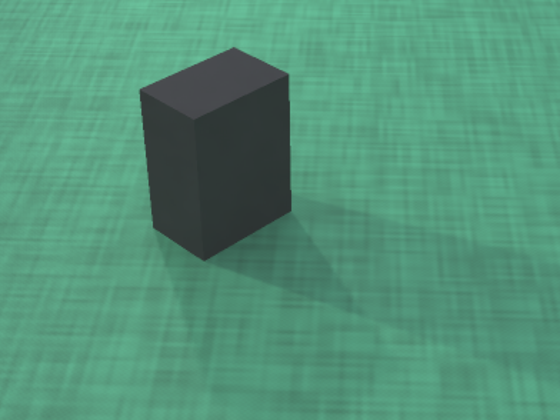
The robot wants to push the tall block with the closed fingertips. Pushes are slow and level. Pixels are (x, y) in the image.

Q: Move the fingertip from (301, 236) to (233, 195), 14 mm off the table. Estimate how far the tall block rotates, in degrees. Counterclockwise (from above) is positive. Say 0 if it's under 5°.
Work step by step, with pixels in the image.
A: In the image, it goes mostly left.
The center of mass is at (219, 153). Projected to the push's height, it's at (221, 188).
The push's line passes through the center of mass.
Pushing left, through the center of mass, slides it with almost no turn.
Answer: 0
